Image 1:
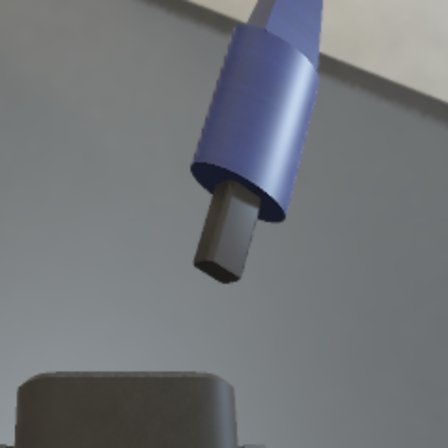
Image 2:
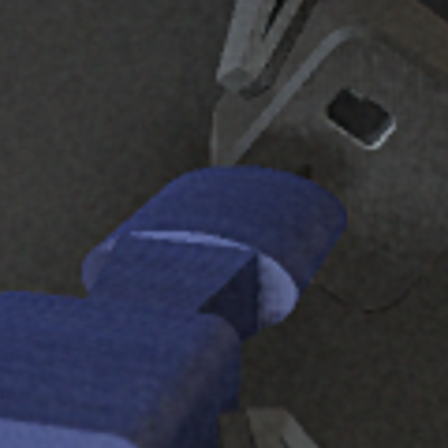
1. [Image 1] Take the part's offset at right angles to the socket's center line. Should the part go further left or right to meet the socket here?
left
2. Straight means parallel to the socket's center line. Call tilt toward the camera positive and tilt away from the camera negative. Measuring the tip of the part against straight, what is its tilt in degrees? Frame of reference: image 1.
-1.6°
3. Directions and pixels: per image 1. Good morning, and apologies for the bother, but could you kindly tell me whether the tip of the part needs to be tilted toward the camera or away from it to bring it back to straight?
Toward
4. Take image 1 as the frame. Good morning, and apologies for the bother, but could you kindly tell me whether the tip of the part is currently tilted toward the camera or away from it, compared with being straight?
Away
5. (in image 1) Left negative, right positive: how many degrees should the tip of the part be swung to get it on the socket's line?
17.1°
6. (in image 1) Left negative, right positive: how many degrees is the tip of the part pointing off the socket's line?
-17.1°
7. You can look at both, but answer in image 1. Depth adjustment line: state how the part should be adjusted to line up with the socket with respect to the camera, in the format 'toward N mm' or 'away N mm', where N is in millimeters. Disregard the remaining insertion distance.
toward 5.4 mm
